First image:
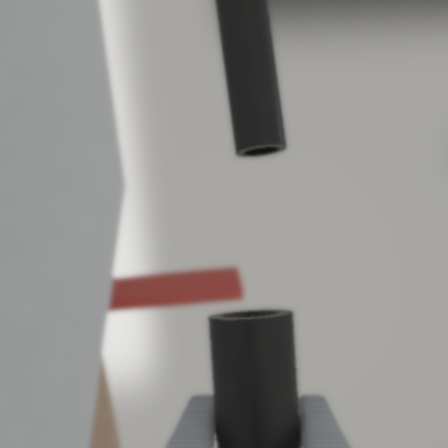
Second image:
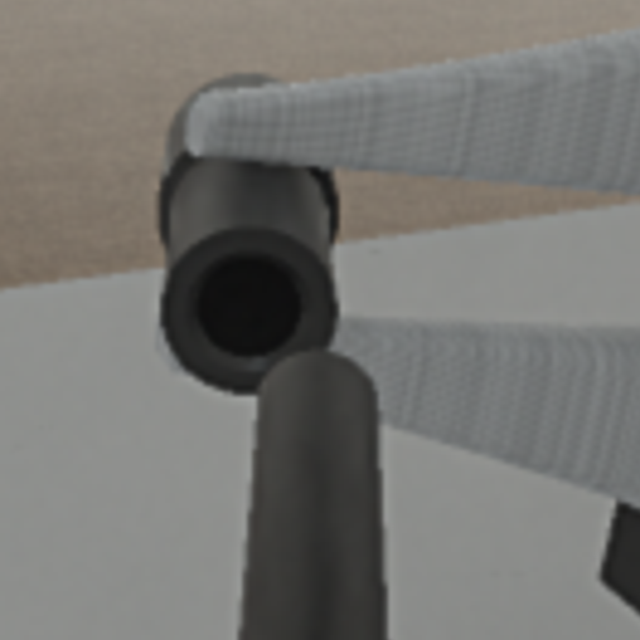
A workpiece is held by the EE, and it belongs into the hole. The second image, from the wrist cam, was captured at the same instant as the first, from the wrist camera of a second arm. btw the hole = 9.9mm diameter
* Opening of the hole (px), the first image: (250, 313)
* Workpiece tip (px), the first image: (261, 151)
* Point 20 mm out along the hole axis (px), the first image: (244, 210)
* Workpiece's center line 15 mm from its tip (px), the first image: (250, 69)
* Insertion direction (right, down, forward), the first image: [0.06, 1.00, 0.06]
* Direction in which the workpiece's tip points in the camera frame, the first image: [0.13, 0.99, 0.02]
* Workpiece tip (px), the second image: (318, 406)
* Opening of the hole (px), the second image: (249, 312)
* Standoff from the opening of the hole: 30 mm
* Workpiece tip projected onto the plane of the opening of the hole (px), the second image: (306, 281)
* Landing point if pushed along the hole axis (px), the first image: (271, 315)
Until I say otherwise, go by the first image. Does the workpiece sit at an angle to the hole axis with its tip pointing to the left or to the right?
Right
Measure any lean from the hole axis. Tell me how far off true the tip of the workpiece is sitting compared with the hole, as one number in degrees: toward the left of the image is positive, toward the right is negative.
-4°
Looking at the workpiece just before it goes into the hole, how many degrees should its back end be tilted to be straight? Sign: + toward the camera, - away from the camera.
+2°
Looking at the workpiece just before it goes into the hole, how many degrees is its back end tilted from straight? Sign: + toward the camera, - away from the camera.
-2°
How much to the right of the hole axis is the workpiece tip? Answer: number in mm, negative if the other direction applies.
4
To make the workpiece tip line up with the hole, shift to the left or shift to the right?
Left
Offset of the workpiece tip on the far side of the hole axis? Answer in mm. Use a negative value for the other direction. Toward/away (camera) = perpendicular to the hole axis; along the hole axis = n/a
-5
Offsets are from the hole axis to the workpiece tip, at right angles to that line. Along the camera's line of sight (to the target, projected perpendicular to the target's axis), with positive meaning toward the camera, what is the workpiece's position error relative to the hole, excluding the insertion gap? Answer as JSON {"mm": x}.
{"mm": 5}
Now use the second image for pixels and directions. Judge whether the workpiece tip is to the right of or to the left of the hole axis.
Right
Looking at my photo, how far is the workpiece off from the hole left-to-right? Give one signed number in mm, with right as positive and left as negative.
+5 mm
